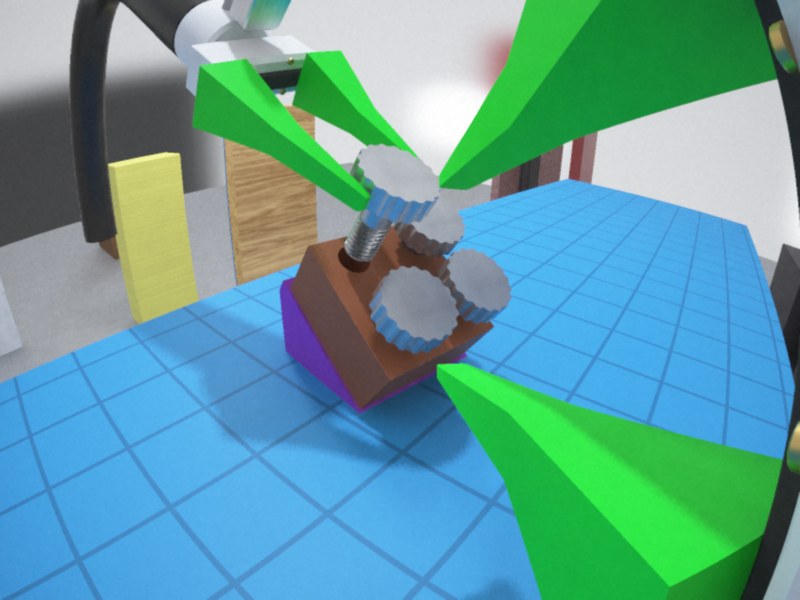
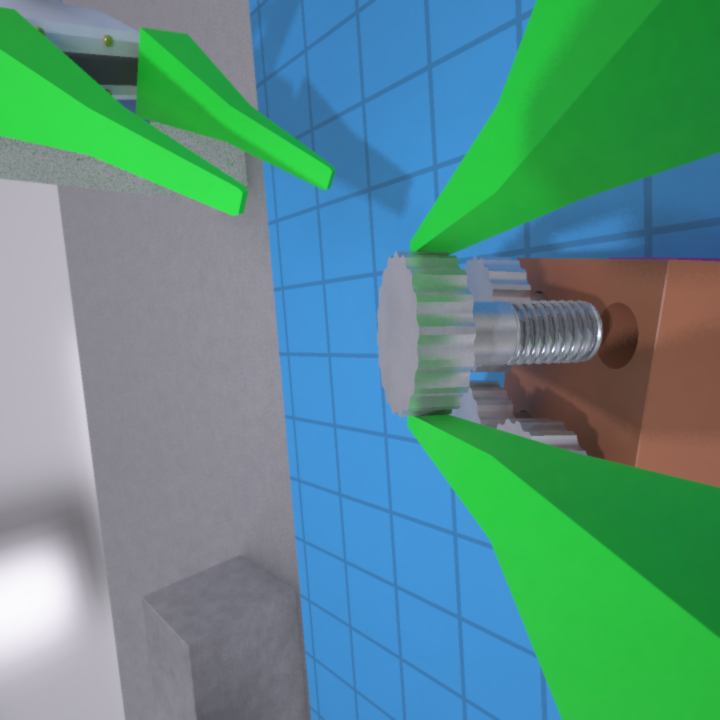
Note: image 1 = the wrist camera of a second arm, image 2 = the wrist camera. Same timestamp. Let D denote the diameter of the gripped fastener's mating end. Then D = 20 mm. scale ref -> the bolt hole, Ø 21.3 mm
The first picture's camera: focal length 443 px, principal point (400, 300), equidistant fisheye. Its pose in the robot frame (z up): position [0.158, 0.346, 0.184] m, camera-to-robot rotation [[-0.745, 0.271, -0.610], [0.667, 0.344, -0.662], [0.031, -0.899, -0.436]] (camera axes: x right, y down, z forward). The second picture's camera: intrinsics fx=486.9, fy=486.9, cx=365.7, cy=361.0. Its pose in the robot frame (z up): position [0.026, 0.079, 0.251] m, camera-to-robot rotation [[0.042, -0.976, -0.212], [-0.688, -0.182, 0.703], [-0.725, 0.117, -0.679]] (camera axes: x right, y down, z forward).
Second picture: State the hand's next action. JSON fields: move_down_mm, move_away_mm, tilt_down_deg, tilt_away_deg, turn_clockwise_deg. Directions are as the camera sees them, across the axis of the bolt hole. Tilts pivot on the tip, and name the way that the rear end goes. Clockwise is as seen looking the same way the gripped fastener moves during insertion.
{"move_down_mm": 1.3, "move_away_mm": -0.8, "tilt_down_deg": -2, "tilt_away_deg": 3, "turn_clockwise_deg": 0}
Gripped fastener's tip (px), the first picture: (359, 250)
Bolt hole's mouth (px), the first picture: (354, 258)
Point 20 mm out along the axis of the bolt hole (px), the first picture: (365, 238)
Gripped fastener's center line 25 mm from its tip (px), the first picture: (374, 221)
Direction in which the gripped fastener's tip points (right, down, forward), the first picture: [-0.40, 0.58, 0.70]
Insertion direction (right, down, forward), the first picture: [-0.42, 0.53, 0.74]
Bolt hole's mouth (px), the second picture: (615, 336)
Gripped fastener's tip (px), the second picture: (583, 331)
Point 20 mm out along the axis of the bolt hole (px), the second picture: (556, 335)
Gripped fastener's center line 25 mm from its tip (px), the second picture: (511, 332)
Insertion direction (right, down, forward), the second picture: [0.99, 0.01, 0.14]
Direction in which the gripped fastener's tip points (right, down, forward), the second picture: [0.98, -0.03, 0.19]
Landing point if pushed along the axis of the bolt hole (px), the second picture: (613, 331)
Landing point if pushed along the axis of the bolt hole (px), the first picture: (353, 260)
